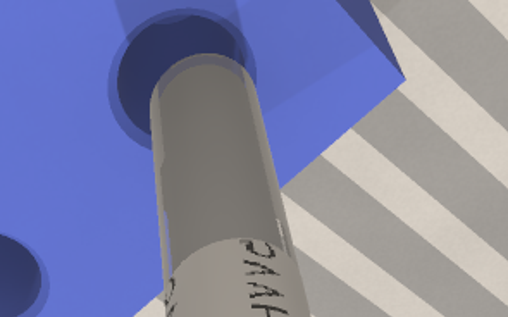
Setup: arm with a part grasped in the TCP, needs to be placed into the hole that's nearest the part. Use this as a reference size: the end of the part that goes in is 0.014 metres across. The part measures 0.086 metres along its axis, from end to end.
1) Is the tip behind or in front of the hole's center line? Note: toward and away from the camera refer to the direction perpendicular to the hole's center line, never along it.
behind

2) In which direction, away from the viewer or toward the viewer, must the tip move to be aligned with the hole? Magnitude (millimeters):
2 mm toward

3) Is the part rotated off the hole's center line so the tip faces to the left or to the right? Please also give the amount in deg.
0 degrees

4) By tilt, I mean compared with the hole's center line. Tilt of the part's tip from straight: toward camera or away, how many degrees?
Away, 2°

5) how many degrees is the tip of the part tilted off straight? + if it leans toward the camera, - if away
-2°

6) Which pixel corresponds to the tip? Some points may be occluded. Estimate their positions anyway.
[202, 104]

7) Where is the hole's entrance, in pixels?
[181, 85]

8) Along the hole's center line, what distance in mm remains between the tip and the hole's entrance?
2 mm

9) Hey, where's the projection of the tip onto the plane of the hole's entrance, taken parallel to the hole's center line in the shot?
[201, 96]

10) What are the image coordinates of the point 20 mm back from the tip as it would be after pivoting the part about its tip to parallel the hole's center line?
[216, 187]

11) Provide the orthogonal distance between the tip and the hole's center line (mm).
3
